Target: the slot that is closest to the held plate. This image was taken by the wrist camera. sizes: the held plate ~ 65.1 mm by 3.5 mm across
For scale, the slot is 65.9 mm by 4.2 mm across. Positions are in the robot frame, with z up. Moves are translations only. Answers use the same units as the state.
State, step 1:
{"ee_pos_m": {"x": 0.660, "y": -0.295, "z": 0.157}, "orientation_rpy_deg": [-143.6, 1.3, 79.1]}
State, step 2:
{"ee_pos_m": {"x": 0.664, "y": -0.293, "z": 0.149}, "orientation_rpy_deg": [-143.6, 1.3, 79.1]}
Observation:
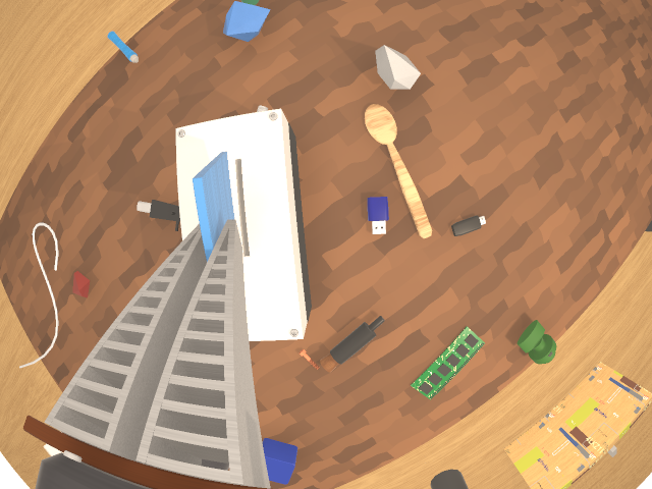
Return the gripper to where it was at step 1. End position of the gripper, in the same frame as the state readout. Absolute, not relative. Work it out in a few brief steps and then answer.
Now at {"x": 0.664, "y": -0.293, "z": 0.149}
Move by {"x": -0.004, "y": -0.002, "z": 0.008}
x: 0.664 - 0.004 = 0.660
y: -0.293 - 0.002 = -0.295
z: 0.149 + 0.008 = 0.157
So: {"x": 0.660, "y": -0.295, "z": 0.157}
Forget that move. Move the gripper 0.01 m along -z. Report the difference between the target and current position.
{"x": 0.000, "y": 0.000, "z": -0.010}
